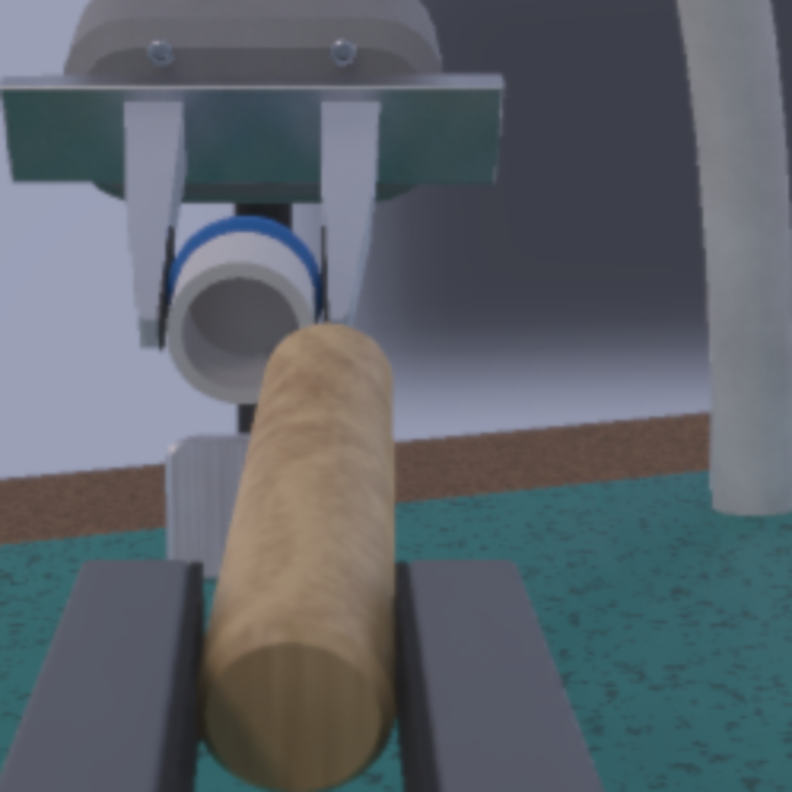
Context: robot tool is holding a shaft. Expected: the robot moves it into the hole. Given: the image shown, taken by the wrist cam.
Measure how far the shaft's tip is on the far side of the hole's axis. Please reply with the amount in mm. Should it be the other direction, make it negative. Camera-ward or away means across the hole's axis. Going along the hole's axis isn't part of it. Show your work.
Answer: Leading end at (328, 381), hole at (240, 334)
Gap along the axis ≈ 24.4 mm
Pushed straight in, it lands at (325, 325)
Its miss has a component of 11.9 px to the near side
Scale that way ≈ 6.57 px/mm
Offset = 11.9 / 6.57 = 1.8 mm
=> -1.8
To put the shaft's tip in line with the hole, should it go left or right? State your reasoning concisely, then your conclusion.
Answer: Leading end at (328, 381), hole at (240, 334)
Gap along the axis ≈ 24.4 mm
Pushed straight in, it lands at (325, 325)
Its miss has a component of 84.8 px right
Scale that way ≈ 6.87 px/mm
Offset = 84.8 / 6.87 = 12.3 mm
=> Left
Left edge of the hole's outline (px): (181, 332)
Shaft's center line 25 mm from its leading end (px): (320, 455)
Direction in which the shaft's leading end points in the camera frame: [0.05, -0.39, 0.92]
